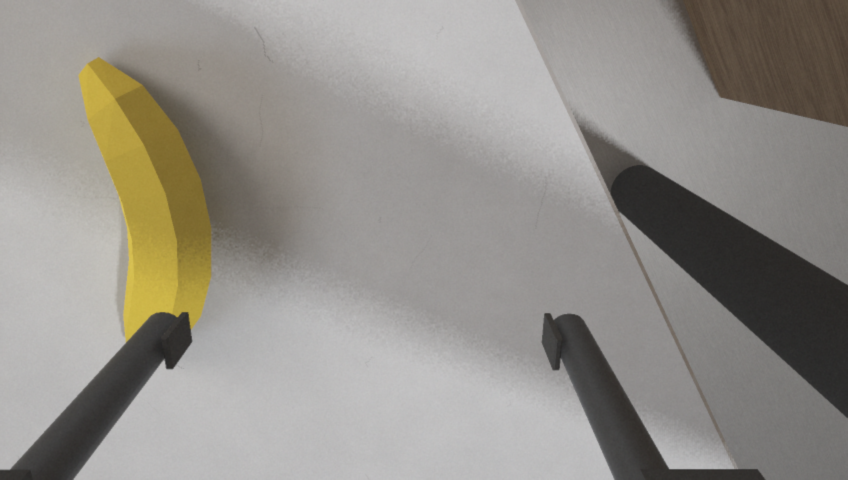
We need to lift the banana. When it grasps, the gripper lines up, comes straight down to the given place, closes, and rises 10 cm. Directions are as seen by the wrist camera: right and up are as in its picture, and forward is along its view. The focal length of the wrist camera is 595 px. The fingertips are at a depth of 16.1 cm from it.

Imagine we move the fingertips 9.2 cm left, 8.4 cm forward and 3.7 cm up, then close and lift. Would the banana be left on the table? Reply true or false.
false

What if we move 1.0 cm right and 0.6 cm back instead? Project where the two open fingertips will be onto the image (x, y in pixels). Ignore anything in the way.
[219, 330] and [585, 331]

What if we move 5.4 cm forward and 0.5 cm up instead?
[250, 290] and [512, 291]

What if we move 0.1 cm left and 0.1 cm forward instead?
[190, 325] and [538, 327]
